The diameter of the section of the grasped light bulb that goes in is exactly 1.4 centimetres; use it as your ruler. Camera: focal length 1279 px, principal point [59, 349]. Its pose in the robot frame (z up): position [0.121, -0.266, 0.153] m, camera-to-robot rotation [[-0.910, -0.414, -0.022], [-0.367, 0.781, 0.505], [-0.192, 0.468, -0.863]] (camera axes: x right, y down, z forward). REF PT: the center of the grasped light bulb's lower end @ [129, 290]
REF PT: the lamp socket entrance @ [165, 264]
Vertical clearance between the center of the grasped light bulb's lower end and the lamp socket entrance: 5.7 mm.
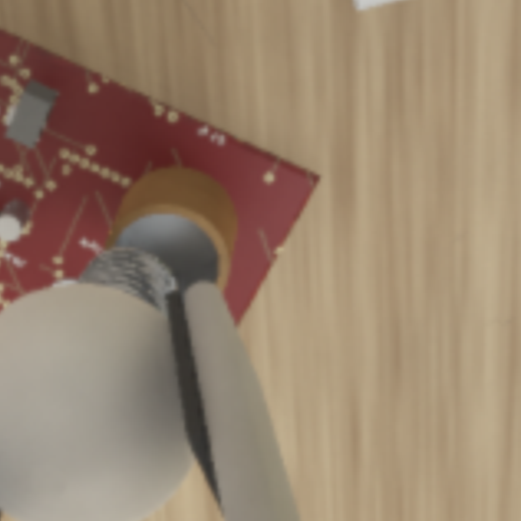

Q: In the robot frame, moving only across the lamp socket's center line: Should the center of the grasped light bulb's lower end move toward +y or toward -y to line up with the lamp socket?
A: -y
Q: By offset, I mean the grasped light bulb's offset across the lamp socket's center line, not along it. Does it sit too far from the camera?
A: Yes.
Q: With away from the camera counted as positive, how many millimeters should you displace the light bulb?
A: -2.7 mm
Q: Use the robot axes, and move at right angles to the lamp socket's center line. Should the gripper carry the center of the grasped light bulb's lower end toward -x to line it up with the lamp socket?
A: Yes
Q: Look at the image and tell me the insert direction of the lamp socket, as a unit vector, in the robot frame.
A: [0.00, 0.00, -1.00]
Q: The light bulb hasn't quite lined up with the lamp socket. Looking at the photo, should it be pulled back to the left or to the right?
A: It should be pulled back to the right.
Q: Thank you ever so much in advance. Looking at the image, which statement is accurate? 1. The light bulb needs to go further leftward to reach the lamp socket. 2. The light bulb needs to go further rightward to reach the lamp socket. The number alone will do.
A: 2
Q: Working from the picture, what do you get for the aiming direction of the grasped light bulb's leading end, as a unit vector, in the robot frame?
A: [-0.03, -0.03, -1.00]
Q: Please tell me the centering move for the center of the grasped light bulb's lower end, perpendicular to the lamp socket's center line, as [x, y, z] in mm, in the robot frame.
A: [-3.2, -3.2, 0.0]
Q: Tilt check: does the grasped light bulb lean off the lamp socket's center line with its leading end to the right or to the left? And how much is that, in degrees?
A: Right, 2°
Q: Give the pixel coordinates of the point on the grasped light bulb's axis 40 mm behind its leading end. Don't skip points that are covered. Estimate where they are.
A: [61, 450]
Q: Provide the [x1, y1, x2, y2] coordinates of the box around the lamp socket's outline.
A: [111, 214, 219, 312]
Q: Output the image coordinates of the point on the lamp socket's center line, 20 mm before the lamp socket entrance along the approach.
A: [146, 329]
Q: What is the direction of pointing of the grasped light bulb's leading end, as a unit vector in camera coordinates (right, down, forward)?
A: [0.23, -0.48, 0.85]
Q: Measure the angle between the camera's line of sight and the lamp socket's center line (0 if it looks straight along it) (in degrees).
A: 25°
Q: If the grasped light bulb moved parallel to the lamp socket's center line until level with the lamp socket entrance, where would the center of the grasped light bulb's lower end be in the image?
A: [135, 273]
